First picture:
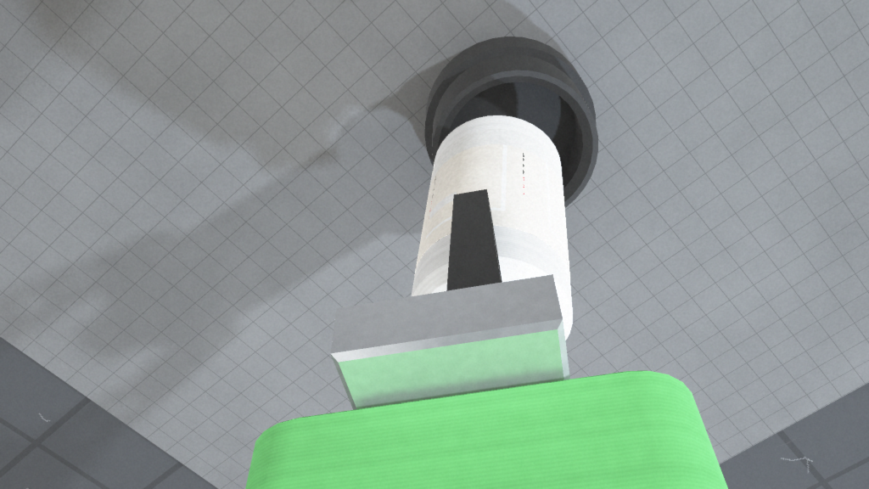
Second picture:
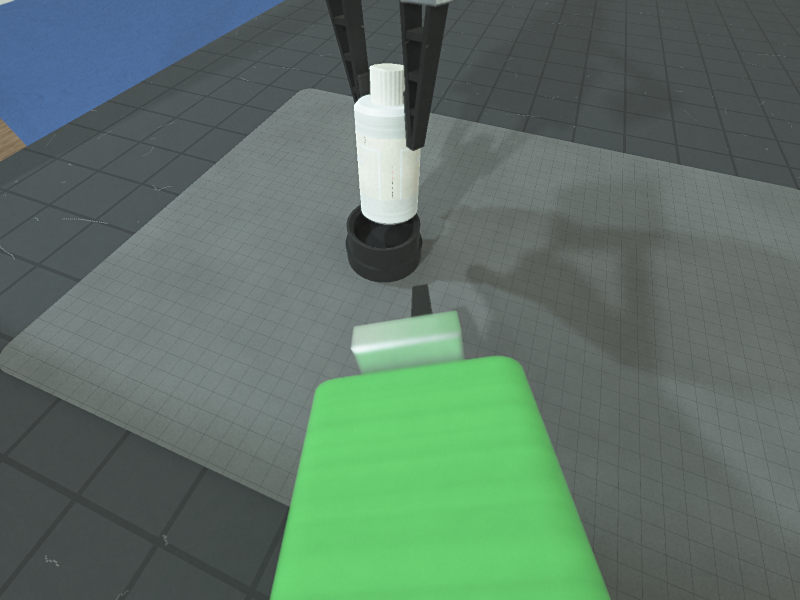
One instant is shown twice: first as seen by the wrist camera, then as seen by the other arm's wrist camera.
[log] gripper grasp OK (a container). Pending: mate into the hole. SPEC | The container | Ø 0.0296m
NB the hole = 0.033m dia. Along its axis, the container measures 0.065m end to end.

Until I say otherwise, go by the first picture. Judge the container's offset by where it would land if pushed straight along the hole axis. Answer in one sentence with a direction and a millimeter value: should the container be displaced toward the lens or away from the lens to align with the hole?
It should be displaced 0.7 mm toward the lens.
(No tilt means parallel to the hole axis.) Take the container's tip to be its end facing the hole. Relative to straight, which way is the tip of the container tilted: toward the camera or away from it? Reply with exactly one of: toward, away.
toward
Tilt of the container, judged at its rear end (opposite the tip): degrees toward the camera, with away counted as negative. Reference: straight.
-8.4°
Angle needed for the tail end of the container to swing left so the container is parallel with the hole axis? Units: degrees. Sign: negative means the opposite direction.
-7.3
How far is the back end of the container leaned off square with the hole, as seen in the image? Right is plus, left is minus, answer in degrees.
-7.3°
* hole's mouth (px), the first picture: (515, 152)
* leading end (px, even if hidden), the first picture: (497, 167)
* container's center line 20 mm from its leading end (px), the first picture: (494, 218)
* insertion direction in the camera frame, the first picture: [0.00, -0.49, 0.87]
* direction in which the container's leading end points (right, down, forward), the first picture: [0.09, -0.63, 0.77]
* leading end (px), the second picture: (389, 211)
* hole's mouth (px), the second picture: (383, 223)
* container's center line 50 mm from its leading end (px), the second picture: (388, 108)
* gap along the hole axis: 4.7 mm
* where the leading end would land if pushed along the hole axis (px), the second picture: (389, 218)
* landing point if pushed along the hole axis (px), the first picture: (495, 159)
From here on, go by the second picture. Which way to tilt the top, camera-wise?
Toward the camera.
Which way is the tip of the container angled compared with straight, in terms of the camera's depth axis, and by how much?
Toward the camera, 11.1°
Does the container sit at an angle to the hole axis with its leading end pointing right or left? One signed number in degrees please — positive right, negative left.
-0.3
